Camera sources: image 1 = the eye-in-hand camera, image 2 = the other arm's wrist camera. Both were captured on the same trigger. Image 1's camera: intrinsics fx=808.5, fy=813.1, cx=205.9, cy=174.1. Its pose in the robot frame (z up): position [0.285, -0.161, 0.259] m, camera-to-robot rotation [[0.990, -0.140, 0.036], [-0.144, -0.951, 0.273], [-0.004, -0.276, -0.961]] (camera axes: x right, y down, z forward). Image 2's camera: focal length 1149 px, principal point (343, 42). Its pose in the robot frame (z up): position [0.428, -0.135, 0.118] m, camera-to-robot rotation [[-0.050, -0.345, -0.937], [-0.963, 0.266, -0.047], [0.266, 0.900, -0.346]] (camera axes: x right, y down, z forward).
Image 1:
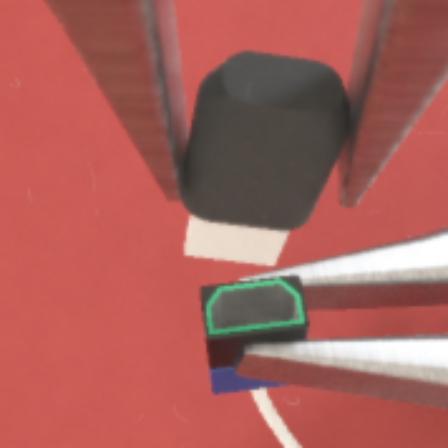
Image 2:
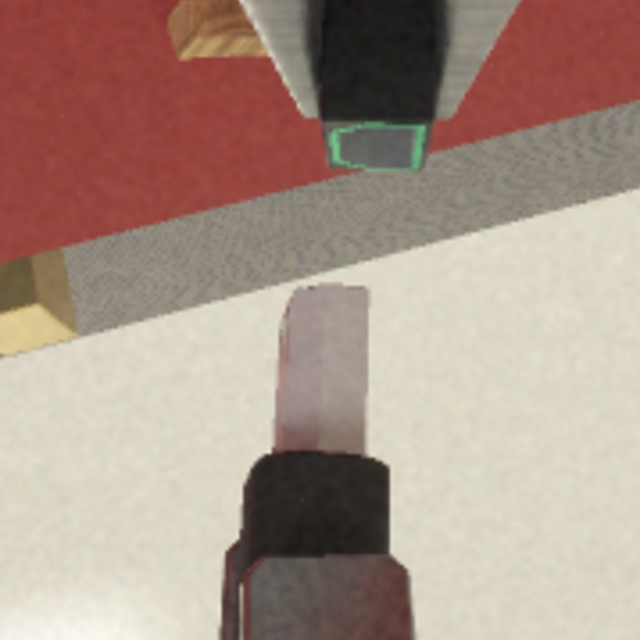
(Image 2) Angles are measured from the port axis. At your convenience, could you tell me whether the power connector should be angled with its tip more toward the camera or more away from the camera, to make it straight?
Toward

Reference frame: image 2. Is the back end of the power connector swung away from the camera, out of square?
No

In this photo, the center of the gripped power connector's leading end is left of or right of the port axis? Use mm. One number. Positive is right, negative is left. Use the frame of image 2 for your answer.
-6.1

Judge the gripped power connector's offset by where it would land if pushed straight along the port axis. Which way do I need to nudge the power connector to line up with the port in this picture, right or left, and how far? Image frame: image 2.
Right, 6.1 mm

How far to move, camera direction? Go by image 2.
4.0 mm toward the camera.

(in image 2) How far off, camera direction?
4.0 mm too far from the camera.

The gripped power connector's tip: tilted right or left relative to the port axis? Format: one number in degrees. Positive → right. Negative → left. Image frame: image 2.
1

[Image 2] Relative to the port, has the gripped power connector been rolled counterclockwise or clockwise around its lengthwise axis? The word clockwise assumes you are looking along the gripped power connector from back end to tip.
Clockwise
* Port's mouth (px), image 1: (253, 305)
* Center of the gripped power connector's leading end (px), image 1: (230, 243)
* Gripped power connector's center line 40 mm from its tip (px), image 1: (270, 121)
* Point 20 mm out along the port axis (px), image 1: (253, 264)
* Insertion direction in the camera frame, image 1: [0.05, 0.54, 0.84]
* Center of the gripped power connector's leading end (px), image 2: (321, 308)
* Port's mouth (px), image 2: (376, 148)
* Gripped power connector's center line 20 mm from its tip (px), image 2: (313, 492)
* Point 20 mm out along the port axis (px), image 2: (375, 322)
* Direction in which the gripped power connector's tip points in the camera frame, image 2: [0.03, -0.86, 0.51]
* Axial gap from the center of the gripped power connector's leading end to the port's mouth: 18.1 mm
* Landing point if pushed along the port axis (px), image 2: (325, 155)
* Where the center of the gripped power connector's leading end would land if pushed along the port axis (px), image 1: (231, 281)

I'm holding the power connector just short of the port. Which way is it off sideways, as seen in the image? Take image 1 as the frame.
Left.
